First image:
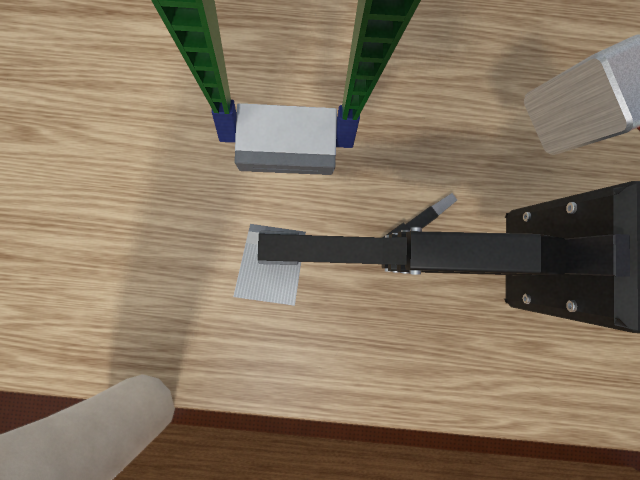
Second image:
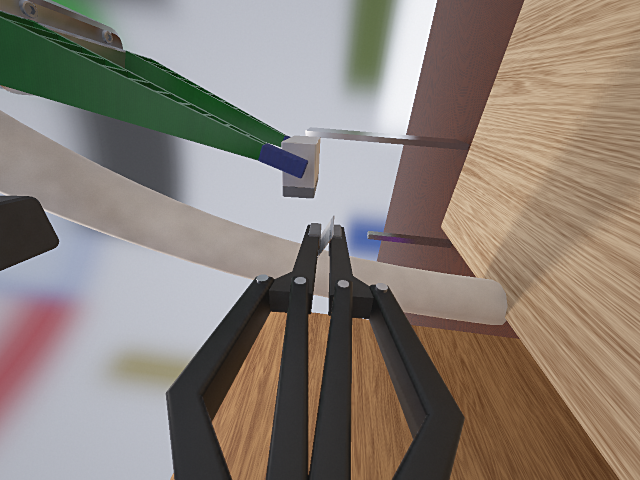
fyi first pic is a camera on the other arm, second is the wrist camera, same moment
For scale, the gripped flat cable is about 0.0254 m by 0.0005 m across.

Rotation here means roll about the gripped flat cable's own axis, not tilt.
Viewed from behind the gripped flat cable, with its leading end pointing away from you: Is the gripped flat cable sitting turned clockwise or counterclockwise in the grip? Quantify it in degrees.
Counterclockwise, 2°
